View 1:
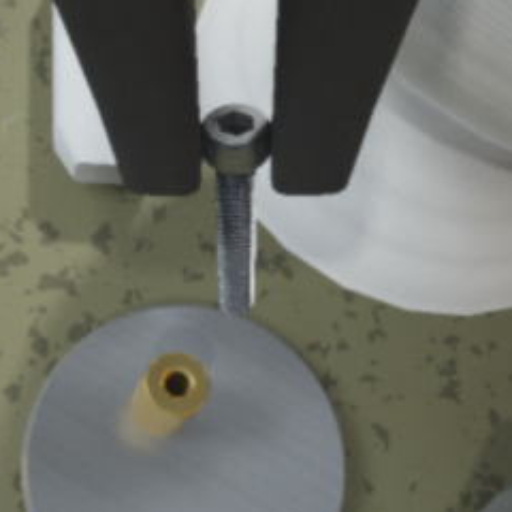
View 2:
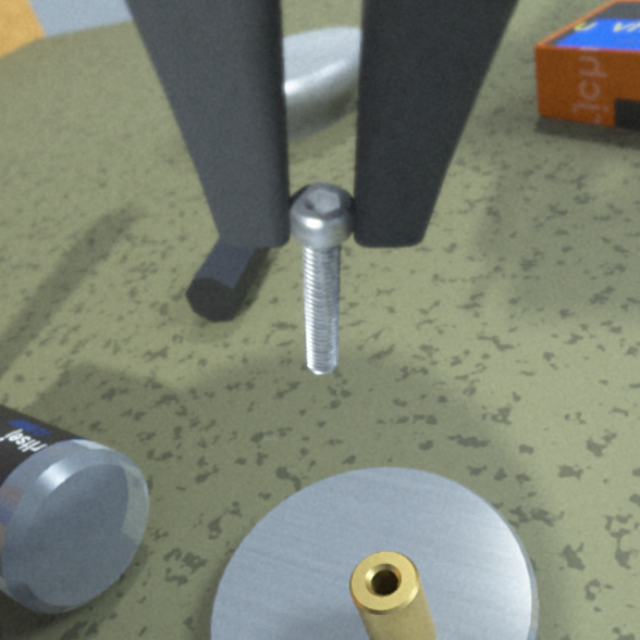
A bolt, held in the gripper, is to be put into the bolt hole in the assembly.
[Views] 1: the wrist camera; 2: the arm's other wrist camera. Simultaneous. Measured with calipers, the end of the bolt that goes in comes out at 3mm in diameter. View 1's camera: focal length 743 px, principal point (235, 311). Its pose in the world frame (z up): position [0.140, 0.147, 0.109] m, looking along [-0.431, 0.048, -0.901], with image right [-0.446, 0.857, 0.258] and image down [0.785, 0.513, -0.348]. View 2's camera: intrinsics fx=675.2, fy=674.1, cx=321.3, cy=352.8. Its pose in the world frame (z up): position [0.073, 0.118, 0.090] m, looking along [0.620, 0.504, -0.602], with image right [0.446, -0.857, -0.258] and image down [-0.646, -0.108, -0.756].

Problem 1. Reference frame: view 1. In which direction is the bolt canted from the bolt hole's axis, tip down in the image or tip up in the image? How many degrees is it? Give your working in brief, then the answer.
Tip at (235, 302)
10 mm back along its center line: (235, 222)
If it were straight, that would be at (270, 253)
The difference has a component of 31.5 px up in the image
At about 12.04 px/mm, that's 31.5 / 12.04 = 2.6 mm
Its top leans asin(2.6 / 10) = 15° that way, so its tip points down in the image
Final answer: 15° down
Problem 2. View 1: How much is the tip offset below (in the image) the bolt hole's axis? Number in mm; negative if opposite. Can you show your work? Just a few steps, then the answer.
Tip at (235, 302), bolt hole at (177, 382)
Gap along the axis ≈ 33.2 mm
Pushed straight in, it lands at (168, 396)
Its miss has a component of 14.6 px down in the image
Scale that way ≈ 7.65 px/mm
Offset = 14.6 / 7.65 = 1.9 mm
Final answer: 1.9
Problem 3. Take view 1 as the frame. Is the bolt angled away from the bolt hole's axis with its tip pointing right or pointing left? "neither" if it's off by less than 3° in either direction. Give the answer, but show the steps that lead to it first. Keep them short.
Tip at (235, 302)
10 mm back along its center line: (235, 222)
If it were straight, that would be at (270, 253)
The difference has a component of 32.4 px left
At about 12.98 px/mm, that's 32.4 / 12.98 = 2.5 mm
Its top leans asin(2.5 / 10) = 14° that way, so its tip points right
Final answer: Right
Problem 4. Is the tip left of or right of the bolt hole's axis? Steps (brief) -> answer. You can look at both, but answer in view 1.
Tip at (235, 302), bolt hole at (177, 382)
Gap along the axis ≈ 33.2 mm
Pushed straight in, it lands at (168, 396)
Its miss has a component of 9.4 px left
Scale that way ≈ 7.79 px/mm
Offset = 9.4 / 7.79 = 1.2 mm
Final answer: Left
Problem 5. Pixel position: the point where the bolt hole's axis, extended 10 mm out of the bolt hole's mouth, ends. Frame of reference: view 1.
(194, 360)
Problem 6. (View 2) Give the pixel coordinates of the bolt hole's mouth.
(383, 579)
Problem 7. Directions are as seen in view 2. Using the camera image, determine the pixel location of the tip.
(321, 362)
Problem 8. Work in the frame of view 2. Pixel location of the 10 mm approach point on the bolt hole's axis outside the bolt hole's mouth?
(365, 530)
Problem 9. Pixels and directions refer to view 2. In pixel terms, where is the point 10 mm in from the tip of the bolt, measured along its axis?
(321, 290)
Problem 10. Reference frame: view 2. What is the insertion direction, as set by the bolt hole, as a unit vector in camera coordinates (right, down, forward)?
[0.26, 0.76, 0.60]
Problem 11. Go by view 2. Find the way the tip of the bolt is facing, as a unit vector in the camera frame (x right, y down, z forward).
[0.00, 0.59, 0.81]
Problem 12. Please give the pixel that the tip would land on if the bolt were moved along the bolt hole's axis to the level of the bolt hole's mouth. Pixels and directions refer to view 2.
(391, 564)
